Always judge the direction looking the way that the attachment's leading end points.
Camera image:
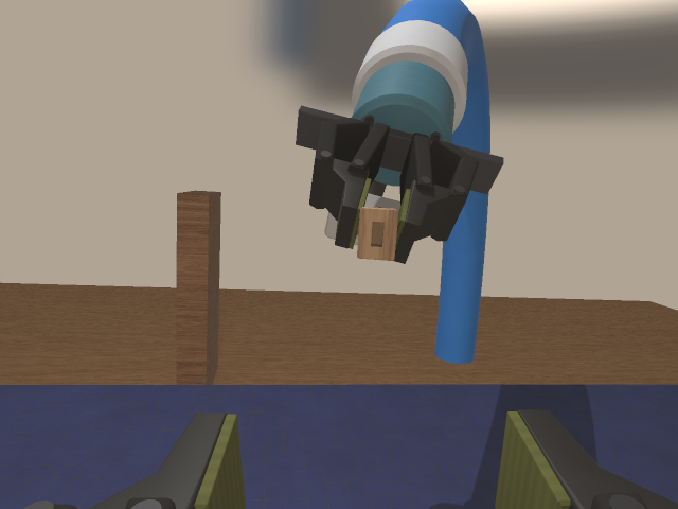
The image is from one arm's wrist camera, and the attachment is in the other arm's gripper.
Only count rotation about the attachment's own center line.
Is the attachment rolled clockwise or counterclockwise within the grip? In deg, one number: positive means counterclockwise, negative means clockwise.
-11
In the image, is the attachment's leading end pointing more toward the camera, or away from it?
toward
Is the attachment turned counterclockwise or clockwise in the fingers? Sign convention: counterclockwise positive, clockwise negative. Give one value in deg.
-11
